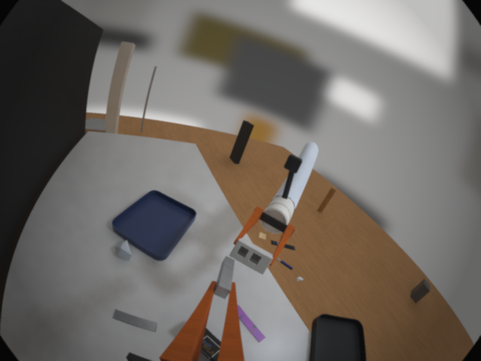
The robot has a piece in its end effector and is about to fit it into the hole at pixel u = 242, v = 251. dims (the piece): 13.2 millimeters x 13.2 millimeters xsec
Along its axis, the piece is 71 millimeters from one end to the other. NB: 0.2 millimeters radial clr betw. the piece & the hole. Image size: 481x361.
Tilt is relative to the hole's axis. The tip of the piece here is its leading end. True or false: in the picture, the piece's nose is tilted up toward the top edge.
True
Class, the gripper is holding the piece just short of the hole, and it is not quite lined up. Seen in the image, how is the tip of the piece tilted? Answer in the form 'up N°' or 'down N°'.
up 15°
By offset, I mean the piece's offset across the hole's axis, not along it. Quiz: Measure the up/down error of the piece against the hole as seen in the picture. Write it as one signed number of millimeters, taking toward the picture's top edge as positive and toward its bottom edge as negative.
-10.8 mm
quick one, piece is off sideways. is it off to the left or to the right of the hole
to the left
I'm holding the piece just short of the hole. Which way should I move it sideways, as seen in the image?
Right.
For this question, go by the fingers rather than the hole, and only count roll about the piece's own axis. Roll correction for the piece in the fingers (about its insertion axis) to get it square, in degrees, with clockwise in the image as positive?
-27°
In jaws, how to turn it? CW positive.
-27°
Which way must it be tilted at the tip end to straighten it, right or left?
right
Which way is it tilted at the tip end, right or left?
left
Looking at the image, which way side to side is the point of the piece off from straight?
Left
